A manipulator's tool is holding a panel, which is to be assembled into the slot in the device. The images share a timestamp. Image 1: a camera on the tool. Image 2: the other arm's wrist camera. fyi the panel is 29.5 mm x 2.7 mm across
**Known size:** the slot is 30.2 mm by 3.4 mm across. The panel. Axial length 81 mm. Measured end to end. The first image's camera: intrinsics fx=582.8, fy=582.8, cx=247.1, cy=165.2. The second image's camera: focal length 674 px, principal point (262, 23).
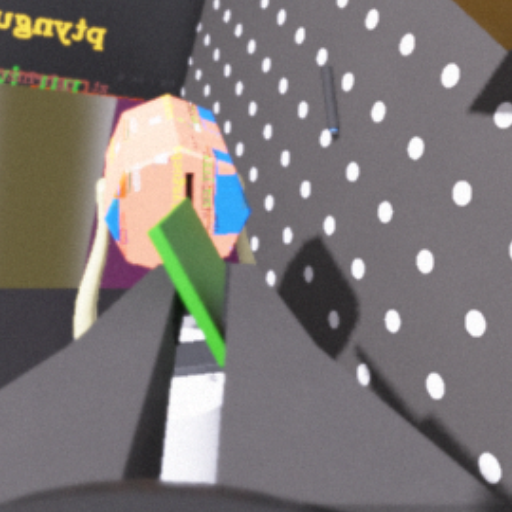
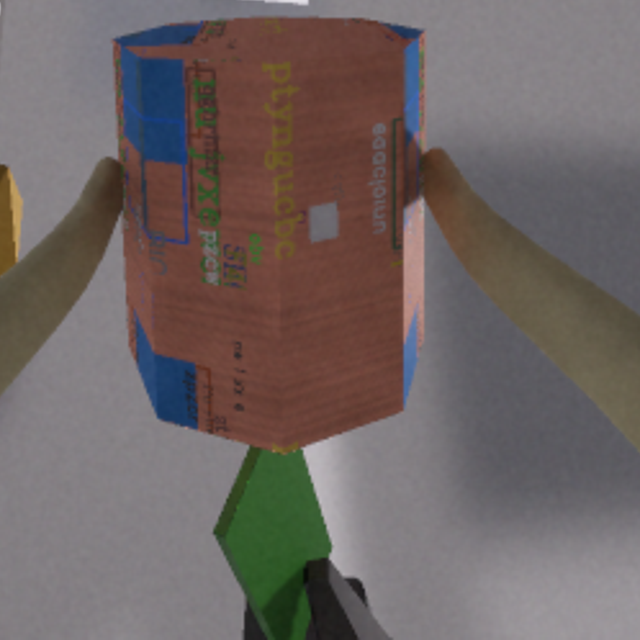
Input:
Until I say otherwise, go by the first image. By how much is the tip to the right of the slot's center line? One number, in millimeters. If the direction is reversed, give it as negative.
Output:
3.4
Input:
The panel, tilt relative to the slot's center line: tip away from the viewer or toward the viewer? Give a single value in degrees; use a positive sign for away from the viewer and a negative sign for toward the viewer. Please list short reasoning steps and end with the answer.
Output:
Tip at (206, 237)
50 mm back along its center line: (198, 266)
If it were straight, that would be at (233, 343)
The difference has a component of 69.5 px toward the viewer
At about 3.2 px/mm, that's 69.5 / 3.2 = 21.7 mm
Its tail end leans asin(21.7 / 50) = 26° that way, so its tip points away from the viewer
Final answer: 26
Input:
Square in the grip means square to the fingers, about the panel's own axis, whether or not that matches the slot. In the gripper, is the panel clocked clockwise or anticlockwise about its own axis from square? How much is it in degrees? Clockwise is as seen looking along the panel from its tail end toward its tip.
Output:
Anticlockwise, 29°
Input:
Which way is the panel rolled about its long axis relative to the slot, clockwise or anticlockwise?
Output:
Anticlockwise
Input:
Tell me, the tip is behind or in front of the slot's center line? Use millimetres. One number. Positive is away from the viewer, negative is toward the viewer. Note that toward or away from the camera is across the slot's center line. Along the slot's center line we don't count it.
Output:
-5.4
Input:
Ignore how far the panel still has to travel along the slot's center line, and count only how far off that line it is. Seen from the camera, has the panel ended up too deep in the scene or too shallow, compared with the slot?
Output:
Too shallow
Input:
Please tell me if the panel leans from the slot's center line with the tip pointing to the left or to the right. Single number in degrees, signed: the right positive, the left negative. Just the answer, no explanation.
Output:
5
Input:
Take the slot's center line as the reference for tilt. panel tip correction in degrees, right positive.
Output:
-5
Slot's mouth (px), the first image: (189, 208)
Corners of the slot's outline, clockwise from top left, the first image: (185, 172), (194, 172), (193, 242), (184, 242)
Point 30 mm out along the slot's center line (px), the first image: (199, 252)
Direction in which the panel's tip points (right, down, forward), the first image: [-0.03, -0.02, 1.00]
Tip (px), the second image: (251, 457)
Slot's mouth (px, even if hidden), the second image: (257, 338)
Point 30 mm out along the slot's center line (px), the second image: (261, 477)
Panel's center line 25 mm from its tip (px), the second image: (272, 512)
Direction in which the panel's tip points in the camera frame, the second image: [-0.19, -0.83, -0.52]
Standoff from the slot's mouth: 30.5 mm
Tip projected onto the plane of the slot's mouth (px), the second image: (247, 321)
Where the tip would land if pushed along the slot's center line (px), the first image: (195, 194)
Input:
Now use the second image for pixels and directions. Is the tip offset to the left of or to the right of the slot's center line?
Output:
Left
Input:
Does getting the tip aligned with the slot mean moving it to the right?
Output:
Yes
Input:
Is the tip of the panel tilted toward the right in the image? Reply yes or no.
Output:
no
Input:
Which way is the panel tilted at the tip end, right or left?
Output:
Left
